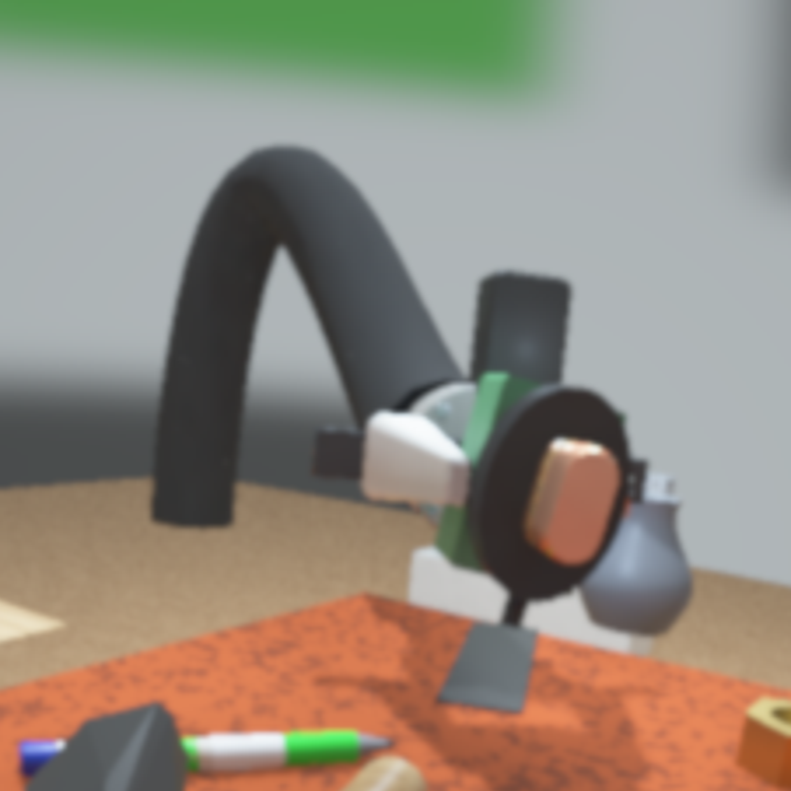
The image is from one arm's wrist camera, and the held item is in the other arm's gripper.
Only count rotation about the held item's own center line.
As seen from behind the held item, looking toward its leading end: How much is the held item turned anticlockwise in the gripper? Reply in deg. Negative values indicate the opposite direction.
+11

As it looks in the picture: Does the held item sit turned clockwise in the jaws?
yes

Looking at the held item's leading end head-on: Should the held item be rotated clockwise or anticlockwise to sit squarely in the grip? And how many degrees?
11° anticlockwise

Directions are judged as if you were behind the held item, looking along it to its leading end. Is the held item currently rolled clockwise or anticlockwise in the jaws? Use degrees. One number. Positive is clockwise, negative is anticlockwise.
-11
